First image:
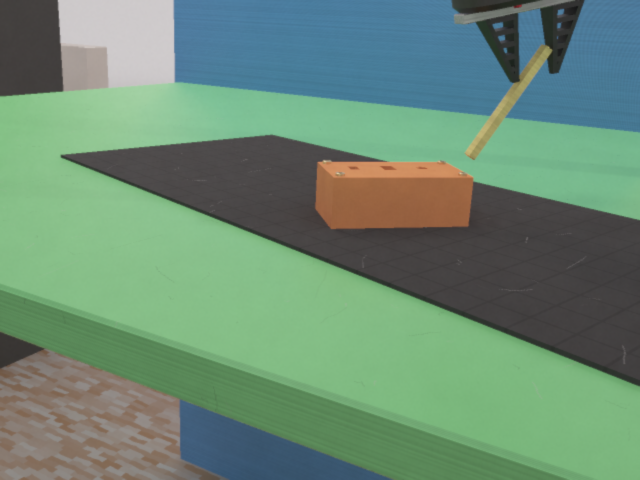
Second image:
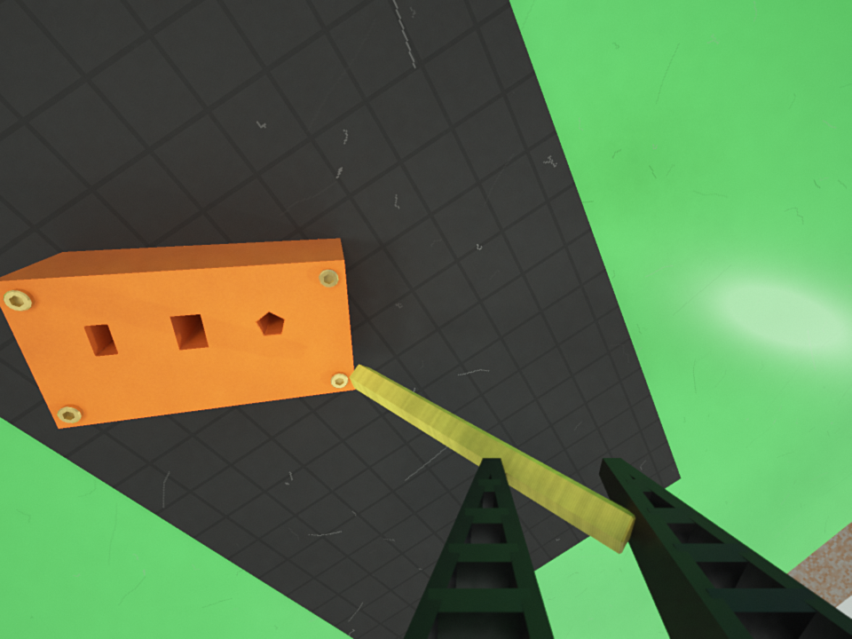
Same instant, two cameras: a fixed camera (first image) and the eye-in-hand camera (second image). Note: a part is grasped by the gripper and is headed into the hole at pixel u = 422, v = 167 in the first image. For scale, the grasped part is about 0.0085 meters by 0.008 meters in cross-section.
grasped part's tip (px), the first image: [469, 157]
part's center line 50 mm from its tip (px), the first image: [513, 94]
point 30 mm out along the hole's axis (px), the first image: [425, 124]
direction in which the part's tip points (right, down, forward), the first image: [-0.56, 0.82, 0.12]
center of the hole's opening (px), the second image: [271, 324]
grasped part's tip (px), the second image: [359, 375]
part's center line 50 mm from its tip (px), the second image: [477, 445]
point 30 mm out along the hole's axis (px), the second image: [257, 370]
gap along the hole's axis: 11 mm
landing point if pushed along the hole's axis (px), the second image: [356, 359]
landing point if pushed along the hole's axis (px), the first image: [467, 173]
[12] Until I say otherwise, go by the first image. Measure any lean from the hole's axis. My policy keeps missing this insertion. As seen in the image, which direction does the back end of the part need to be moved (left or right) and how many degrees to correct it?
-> Left, 30 degrees
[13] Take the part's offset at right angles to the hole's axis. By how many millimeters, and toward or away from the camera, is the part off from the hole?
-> 5 mm toward the camera.
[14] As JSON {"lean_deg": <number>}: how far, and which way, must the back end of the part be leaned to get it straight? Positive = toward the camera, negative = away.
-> {"lean_deg": 15}
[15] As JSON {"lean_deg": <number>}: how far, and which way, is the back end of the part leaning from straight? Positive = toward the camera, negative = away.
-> {"lean_deg": -15}
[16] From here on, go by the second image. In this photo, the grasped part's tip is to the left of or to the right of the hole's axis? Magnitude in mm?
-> right, 29 mm
